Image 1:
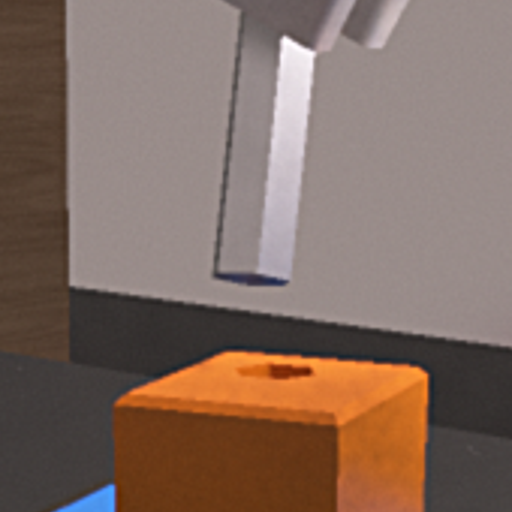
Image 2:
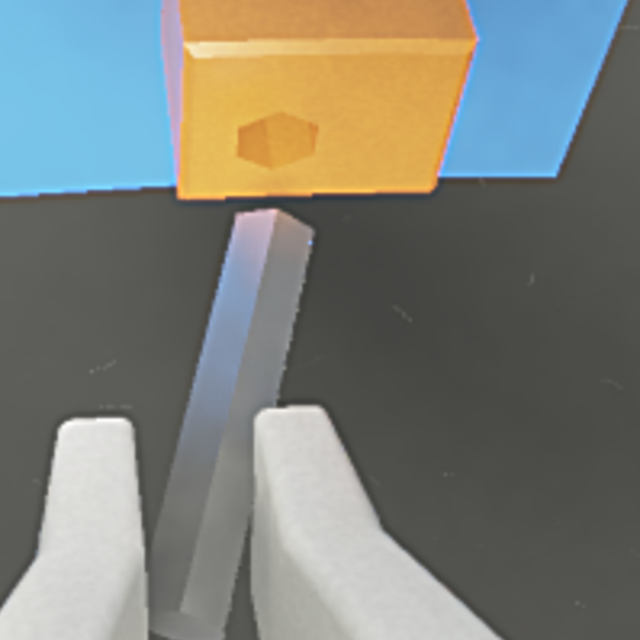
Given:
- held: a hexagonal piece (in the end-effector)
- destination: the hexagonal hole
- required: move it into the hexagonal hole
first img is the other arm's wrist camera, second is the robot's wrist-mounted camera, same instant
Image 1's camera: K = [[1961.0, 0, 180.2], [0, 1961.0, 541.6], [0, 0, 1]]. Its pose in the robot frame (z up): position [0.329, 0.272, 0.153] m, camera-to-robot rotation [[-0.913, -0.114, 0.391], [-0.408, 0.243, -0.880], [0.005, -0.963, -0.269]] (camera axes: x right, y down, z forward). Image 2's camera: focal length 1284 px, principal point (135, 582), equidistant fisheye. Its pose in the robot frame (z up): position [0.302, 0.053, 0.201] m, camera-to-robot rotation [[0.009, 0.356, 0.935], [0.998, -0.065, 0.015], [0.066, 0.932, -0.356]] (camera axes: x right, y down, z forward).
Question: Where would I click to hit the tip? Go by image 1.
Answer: (250, 279)
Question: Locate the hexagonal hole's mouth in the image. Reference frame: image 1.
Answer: (275, 371)
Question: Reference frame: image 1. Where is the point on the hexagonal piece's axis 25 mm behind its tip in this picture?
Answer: (274, 54)
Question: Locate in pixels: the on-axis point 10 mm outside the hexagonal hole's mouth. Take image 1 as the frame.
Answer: (277, 280)
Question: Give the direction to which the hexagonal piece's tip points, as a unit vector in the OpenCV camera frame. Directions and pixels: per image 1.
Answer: [-0.11, 0.99, -0.02]
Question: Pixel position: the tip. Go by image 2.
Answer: (273, 234)
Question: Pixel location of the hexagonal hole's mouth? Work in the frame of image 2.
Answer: (277, 141)
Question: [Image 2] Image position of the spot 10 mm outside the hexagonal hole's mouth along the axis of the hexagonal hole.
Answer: (289, 215)
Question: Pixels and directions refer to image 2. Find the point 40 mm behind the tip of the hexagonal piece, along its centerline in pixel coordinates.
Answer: (188, 589)
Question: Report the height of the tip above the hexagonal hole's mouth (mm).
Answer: 9.7 mm
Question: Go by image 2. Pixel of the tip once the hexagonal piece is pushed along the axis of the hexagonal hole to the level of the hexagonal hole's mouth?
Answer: (262, 163)
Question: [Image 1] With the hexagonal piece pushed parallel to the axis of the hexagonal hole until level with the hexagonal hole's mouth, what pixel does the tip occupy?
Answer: (249, 366)
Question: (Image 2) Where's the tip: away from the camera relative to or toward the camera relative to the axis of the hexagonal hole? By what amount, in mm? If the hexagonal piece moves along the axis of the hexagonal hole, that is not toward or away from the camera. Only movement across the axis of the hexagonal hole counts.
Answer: away, 3.3 mm
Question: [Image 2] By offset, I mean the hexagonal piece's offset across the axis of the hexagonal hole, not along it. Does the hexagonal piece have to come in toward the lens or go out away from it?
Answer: in
